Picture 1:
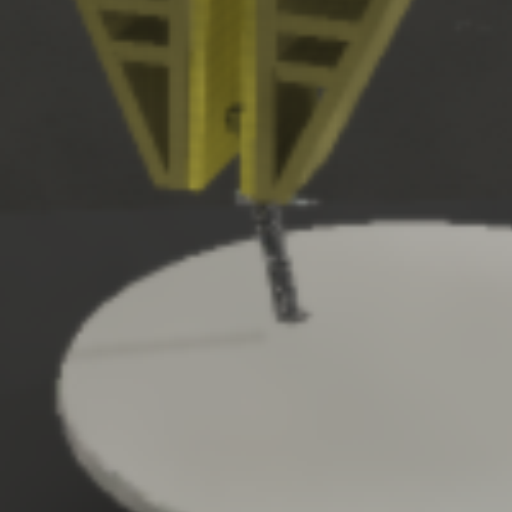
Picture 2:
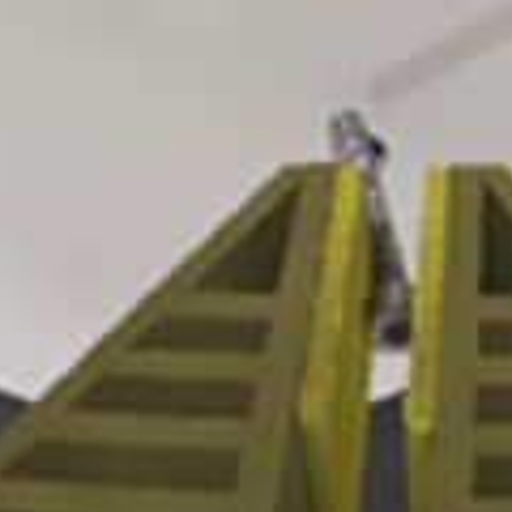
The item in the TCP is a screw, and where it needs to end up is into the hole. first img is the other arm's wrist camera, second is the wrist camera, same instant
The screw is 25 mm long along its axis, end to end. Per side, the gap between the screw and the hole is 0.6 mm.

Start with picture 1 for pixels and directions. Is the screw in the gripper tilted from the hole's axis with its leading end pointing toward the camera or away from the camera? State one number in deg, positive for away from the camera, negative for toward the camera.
-5

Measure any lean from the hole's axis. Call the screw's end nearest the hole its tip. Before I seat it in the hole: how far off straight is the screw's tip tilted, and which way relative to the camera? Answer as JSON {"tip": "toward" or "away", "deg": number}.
{"tip": "toward", "deg": 5}

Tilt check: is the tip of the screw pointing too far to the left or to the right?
right

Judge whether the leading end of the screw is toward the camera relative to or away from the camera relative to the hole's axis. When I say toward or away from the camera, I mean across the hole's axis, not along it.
toward
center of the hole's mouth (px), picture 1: (290, 315)
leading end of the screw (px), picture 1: (288, 315)
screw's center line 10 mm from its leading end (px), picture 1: (270, 232)
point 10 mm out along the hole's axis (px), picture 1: (294, 234)
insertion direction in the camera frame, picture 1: [-0.07, 0.95, 0.29]
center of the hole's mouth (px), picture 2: (363, 155)
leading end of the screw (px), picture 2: (345, 125)
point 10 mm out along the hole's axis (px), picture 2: (352, 230)
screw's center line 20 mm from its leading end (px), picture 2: (387, 286)
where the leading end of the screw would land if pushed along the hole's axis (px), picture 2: (348, 110)
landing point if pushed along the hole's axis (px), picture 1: (287, 333)

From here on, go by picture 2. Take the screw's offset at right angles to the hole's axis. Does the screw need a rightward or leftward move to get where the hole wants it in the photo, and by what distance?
Rightward, 1.8 mm

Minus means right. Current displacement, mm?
1.8 mm

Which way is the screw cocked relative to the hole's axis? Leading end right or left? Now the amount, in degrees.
left, 14 deg

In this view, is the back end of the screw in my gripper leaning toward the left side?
No
